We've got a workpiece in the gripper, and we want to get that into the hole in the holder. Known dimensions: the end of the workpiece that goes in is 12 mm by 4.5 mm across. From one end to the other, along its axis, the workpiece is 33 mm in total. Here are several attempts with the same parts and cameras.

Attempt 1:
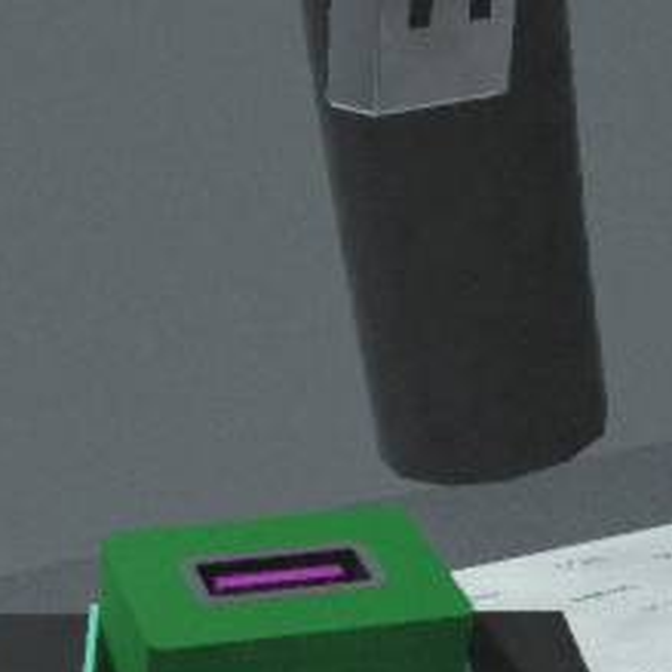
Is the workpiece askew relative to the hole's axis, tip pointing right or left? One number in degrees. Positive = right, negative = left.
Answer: 2
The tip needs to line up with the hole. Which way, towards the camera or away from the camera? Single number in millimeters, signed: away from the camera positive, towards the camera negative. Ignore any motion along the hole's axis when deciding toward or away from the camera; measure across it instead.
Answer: -1.7
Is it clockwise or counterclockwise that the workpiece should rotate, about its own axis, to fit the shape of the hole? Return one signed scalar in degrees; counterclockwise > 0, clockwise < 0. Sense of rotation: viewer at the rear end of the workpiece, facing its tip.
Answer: -24
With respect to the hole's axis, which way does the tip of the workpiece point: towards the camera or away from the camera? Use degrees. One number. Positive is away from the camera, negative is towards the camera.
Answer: -6
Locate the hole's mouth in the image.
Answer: (283, 572)
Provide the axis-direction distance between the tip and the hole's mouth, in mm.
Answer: 34.1 mm

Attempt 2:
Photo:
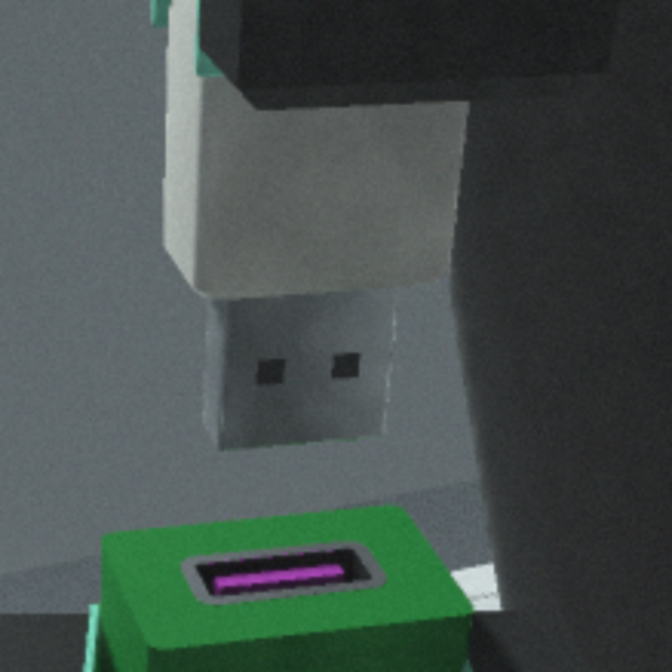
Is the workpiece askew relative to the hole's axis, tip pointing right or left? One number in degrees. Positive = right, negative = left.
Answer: 0
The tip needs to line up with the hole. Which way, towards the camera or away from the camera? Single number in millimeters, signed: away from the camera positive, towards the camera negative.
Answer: 0.0
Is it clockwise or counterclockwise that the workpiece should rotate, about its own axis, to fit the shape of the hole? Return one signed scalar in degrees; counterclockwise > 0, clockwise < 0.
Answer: 0
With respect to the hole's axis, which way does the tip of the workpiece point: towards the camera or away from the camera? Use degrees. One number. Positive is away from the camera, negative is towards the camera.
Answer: 0
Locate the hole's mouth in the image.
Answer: (283, 572)
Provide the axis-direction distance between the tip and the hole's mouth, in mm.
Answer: 11.3 mm

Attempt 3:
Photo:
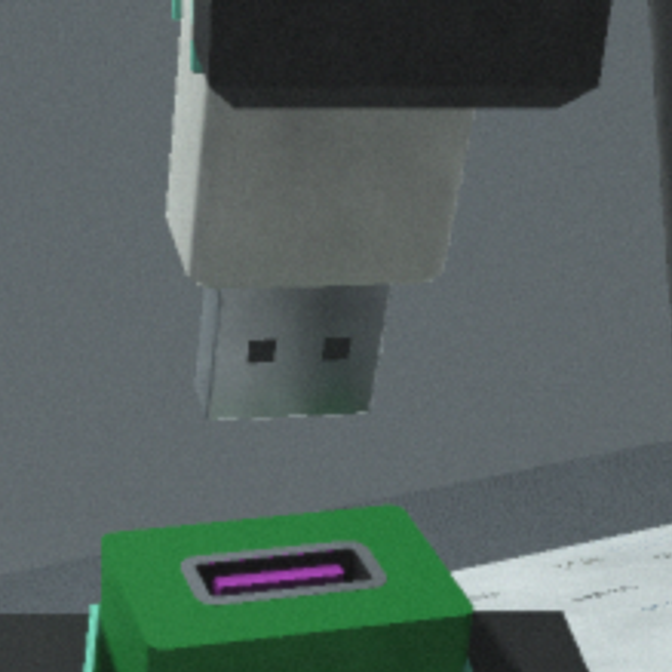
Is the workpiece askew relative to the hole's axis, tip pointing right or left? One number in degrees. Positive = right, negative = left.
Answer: -3
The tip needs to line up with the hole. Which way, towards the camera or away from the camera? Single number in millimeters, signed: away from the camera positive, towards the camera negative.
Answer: -4.0
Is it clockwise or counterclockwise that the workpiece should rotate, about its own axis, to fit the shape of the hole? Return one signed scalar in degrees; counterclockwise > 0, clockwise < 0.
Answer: 3
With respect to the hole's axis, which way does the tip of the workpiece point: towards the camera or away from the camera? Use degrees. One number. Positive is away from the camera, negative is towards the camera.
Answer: 9
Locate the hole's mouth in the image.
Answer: (283, 572)
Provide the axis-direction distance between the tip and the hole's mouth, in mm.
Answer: 11.7 mm
